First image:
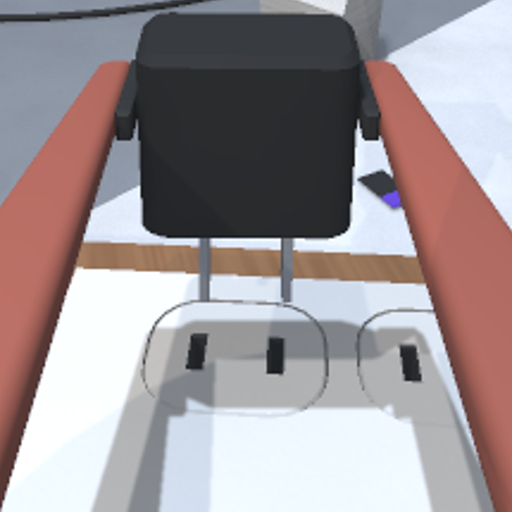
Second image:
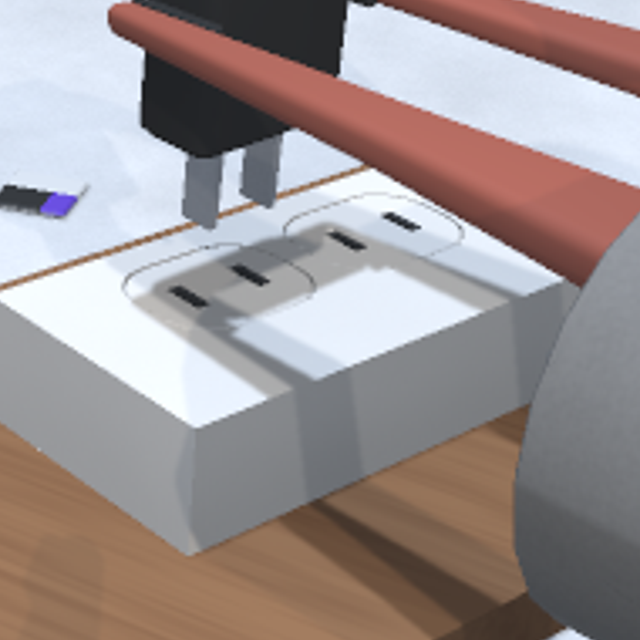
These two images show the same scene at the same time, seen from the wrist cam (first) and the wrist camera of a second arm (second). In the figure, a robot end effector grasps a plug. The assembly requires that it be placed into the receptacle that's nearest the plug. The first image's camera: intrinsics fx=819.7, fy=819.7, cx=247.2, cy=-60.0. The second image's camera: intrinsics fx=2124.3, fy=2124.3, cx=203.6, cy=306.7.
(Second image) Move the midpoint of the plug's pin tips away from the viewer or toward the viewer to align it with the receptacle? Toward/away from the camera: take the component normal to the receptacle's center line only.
Toward
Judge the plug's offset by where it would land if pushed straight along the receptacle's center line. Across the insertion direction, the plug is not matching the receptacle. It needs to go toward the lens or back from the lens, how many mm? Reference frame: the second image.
Toward the lens, 1 mm.
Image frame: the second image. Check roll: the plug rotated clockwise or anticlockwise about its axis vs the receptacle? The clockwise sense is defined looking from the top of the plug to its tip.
Anticlockwise
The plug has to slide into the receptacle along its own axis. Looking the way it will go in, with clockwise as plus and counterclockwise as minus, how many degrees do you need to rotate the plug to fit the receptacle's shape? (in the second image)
+3.6°
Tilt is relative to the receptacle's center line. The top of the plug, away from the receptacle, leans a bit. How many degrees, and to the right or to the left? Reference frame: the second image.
2.0° to the right
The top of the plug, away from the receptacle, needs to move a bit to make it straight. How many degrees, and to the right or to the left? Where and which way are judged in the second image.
2.0° to the left
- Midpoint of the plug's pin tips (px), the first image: [245, 288]
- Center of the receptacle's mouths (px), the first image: [236, 353]
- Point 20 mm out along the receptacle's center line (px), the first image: [236, 248]
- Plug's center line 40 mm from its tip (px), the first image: [248, 62]
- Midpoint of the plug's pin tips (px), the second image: [228, 212]
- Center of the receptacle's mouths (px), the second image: [219, 285]
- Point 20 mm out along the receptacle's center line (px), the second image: [227, 169]
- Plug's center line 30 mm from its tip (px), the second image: [246, 31]
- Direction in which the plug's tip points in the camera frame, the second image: [-0.09, 0.87, 0.49]
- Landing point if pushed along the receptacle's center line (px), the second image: [223, 281]
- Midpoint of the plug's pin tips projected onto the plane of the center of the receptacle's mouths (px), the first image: [245, 350]
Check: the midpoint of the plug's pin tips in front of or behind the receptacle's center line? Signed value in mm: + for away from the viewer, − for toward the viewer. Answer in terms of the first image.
1
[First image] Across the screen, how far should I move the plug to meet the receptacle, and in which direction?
1 mm to the left
